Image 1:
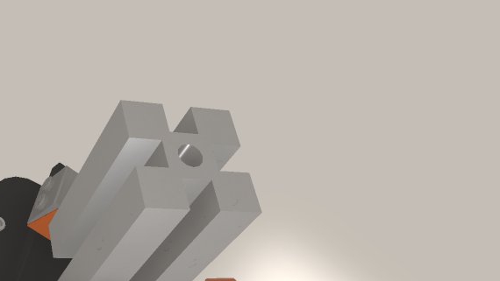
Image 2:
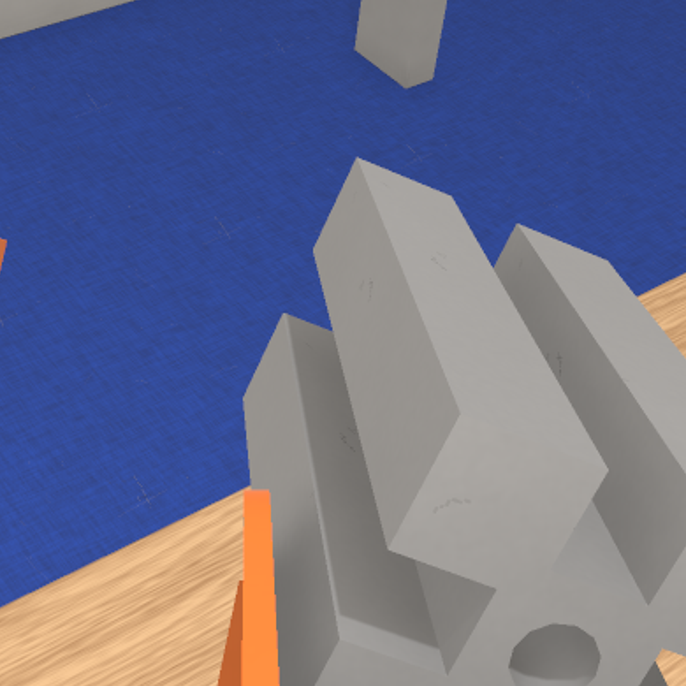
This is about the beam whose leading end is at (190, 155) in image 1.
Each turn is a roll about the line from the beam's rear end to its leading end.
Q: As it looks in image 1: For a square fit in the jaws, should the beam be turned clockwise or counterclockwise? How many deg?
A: Clockwise, 24°
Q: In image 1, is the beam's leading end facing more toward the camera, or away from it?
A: Toward
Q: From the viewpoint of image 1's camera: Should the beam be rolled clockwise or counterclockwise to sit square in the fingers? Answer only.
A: Clockwise
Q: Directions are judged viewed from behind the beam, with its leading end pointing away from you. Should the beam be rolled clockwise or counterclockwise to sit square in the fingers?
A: Counterclockwise
